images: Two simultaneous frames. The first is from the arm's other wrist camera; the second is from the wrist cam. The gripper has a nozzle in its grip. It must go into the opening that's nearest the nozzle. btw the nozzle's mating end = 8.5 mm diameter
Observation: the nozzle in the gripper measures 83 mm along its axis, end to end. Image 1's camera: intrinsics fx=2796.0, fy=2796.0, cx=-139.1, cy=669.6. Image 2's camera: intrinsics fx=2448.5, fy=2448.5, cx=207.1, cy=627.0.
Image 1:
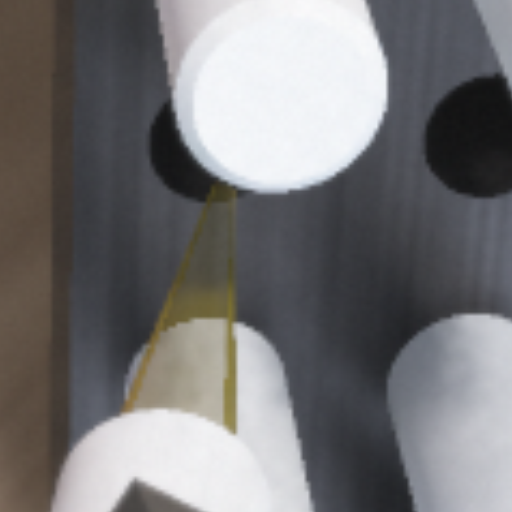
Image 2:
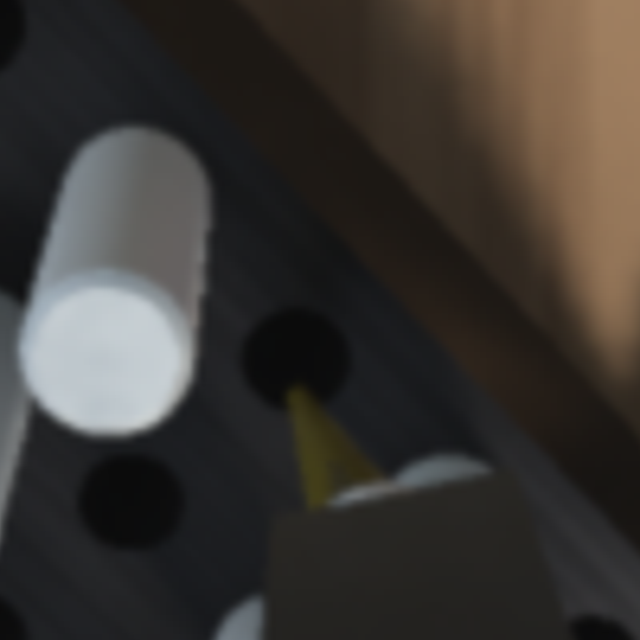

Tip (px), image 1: [222, 193]
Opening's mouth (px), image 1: [214, 142]
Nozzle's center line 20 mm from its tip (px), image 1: [198, 319]
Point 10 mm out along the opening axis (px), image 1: [225, 200]
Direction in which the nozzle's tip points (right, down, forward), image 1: [0.18, -0.55, 0.81]
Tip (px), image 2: [298, 397]
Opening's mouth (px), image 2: [296, 360]
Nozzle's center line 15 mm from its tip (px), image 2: [323, 448]
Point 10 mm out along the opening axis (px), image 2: [296, 401]
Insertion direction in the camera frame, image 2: [0.03, -0.45, 0.89]
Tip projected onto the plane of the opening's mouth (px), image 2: [298, 360]
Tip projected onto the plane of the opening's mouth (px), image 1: [212, 140]
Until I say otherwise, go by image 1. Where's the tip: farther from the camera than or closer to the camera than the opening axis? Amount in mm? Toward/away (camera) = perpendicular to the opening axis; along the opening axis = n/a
0 mm
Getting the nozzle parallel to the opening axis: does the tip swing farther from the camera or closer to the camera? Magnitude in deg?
3 deg closer
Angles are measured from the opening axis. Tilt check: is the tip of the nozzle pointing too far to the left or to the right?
right
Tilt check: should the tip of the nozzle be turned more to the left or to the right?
left
